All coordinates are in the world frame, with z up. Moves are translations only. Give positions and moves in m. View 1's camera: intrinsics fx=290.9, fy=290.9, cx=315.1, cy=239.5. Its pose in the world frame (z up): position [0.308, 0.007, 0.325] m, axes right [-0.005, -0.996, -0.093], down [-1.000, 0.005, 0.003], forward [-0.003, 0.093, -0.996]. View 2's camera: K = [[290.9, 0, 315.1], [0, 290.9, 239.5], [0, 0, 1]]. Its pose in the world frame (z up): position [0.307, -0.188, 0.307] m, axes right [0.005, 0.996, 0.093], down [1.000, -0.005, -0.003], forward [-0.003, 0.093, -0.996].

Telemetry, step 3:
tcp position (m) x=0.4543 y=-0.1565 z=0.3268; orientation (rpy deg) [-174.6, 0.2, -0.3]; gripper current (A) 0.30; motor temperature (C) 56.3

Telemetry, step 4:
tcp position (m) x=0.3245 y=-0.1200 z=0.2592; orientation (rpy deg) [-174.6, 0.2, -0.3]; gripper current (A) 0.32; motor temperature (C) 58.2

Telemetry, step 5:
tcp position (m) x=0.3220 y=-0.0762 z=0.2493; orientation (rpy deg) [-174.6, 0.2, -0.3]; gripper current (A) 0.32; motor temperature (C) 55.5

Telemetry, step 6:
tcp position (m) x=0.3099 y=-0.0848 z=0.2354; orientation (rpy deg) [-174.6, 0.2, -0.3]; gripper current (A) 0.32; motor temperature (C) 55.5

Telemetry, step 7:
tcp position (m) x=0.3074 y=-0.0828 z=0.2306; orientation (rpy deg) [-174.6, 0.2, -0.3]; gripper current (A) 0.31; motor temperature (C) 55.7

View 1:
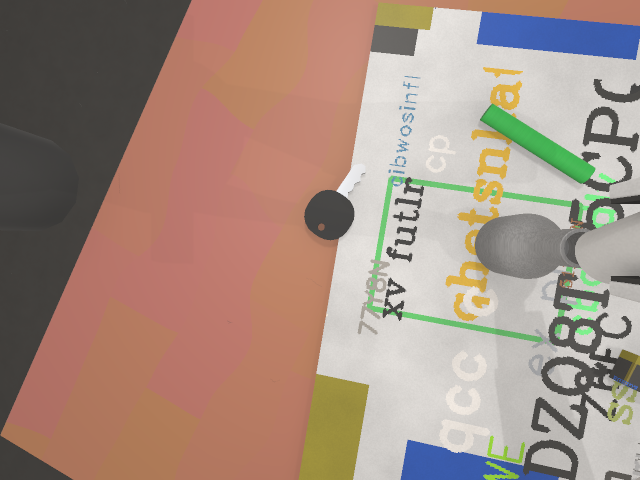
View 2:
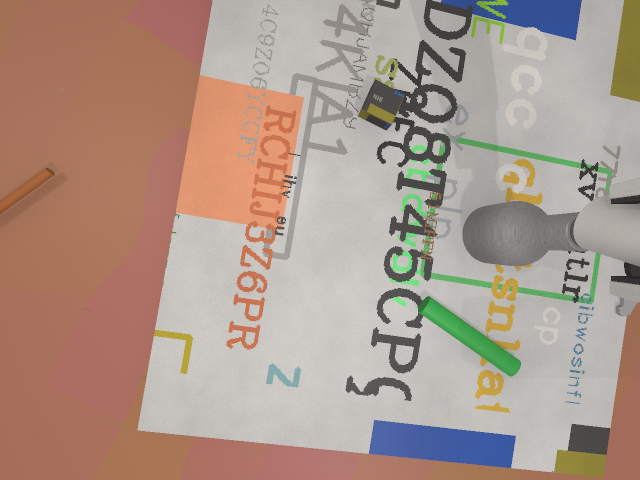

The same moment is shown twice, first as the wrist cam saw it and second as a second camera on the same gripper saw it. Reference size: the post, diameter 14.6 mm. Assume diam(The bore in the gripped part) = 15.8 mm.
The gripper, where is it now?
x=0.3074 y=-0.0828 z=0.2306

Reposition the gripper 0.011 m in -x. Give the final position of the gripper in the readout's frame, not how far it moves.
x=0.2964 y=-0.0828 z=0.2306

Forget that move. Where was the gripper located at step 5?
x=0.3220 y=-0.0762 z=0.2493
